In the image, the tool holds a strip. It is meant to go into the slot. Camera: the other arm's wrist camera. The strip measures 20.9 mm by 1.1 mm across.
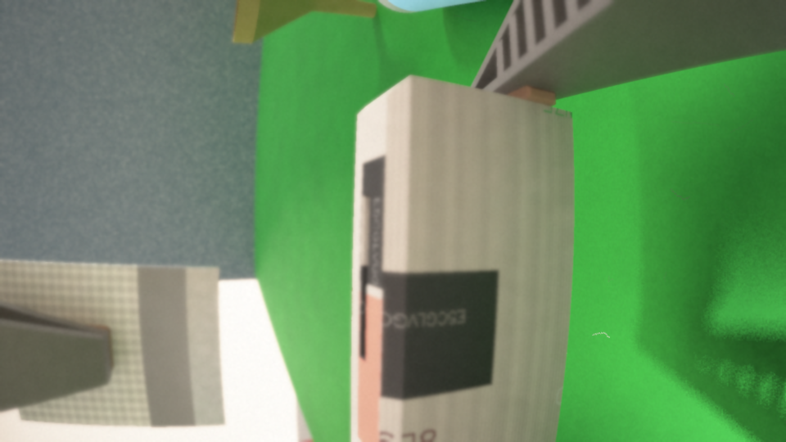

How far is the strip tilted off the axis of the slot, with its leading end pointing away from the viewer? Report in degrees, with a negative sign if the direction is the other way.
2

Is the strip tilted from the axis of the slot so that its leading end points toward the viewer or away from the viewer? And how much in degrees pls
away, 2°

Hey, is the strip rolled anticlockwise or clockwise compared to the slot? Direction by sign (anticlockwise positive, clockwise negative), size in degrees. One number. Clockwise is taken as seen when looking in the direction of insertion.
-4
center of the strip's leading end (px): [220, 350]
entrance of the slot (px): [363, 278]
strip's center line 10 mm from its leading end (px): [142, 350]
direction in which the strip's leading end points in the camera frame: [0.90, 0.03, 0.43]
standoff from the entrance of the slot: 19 mm
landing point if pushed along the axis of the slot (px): [365, 343]
